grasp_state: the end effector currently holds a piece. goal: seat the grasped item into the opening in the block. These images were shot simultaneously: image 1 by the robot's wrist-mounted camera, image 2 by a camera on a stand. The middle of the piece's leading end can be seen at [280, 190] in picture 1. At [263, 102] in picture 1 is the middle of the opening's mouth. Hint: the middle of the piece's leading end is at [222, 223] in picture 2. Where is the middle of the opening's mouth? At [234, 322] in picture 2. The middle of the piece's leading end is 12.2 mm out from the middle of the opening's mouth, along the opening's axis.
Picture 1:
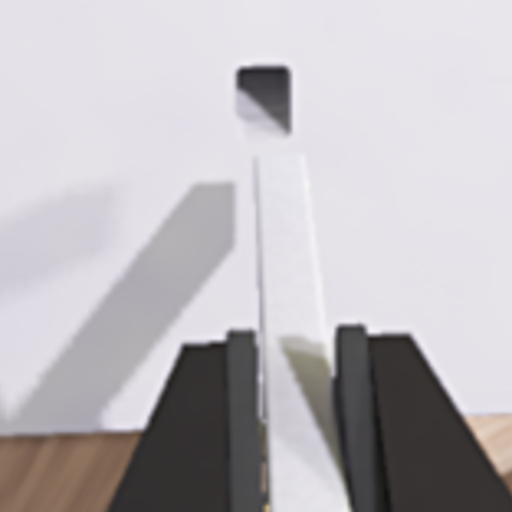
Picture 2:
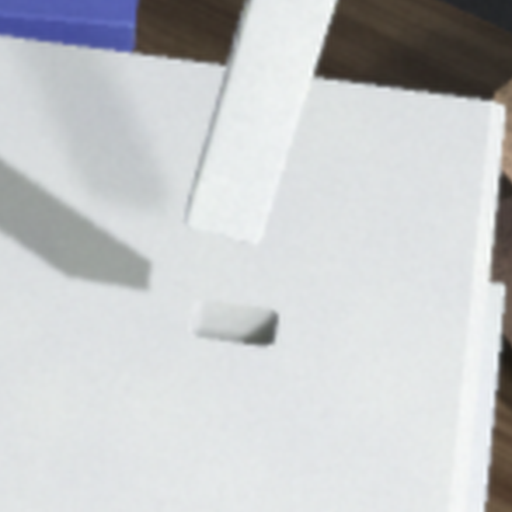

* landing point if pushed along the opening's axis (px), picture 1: [274, 121]
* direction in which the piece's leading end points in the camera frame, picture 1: [-0.03, -0.26, 0.96]
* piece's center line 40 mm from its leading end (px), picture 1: [301, 458]
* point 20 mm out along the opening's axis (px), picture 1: [271, 219]
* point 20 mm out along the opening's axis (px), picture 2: [255, 150]

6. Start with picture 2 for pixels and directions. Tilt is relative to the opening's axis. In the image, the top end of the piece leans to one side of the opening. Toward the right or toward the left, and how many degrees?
Toward the right, 8.0°
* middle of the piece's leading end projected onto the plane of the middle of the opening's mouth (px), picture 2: [210, 326]
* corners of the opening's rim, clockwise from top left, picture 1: [233, 65], [291, 63], [292, 138], [236, 140]
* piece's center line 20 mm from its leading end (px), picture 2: [276, 45]

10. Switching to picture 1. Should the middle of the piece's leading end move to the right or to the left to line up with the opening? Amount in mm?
left, 0.9 mm

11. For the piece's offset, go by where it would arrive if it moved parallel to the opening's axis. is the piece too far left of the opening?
no
